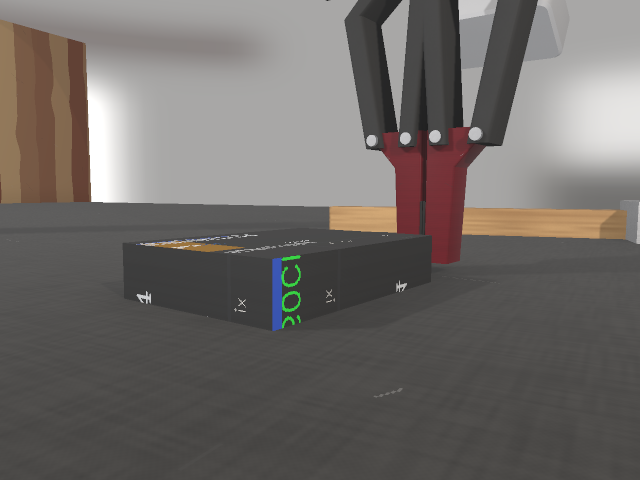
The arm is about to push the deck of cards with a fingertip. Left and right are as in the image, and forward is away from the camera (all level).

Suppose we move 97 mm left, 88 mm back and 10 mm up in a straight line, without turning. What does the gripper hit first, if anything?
The deck of cards
